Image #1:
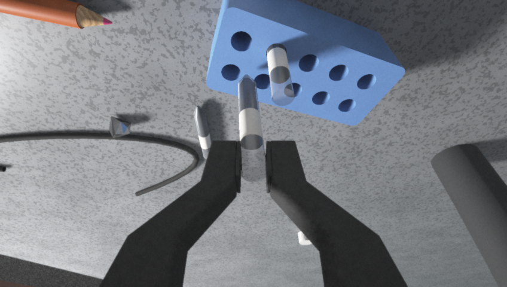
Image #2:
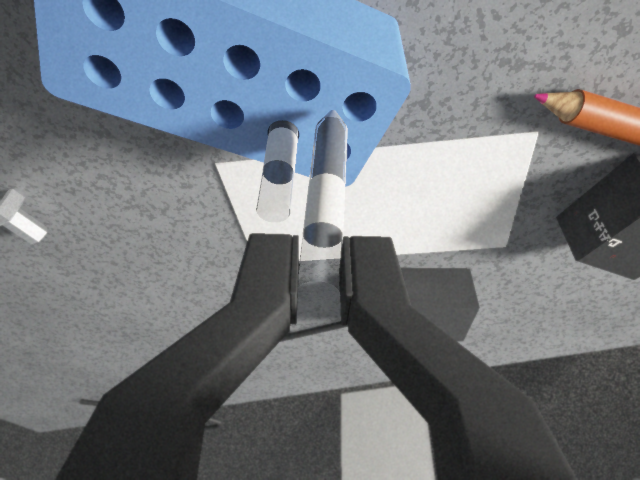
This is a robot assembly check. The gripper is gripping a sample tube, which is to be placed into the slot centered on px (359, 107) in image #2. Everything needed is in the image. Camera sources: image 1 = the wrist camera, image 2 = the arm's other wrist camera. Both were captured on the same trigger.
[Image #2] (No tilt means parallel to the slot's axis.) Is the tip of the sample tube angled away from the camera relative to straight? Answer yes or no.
no
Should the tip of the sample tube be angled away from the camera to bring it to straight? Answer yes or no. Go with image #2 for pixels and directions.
yes
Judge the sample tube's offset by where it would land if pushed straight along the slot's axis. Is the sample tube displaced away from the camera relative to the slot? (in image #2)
No
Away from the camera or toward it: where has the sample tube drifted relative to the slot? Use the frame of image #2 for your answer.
Toward it
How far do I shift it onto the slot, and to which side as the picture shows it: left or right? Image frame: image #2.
8 mm to the right
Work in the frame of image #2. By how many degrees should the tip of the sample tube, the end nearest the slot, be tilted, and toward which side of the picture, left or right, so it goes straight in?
3° to the left
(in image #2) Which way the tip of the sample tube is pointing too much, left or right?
It points too much to the right.
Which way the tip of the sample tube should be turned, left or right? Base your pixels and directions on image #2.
It should be turned to the left.
